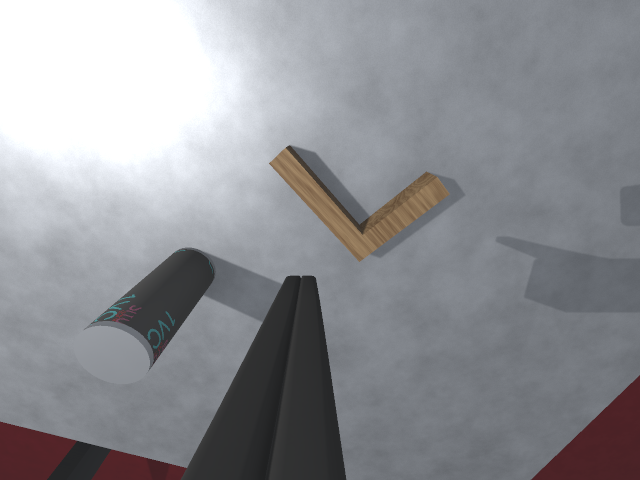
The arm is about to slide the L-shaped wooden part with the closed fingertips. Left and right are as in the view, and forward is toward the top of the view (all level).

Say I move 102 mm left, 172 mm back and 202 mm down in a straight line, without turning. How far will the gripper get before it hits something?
About 269 mm
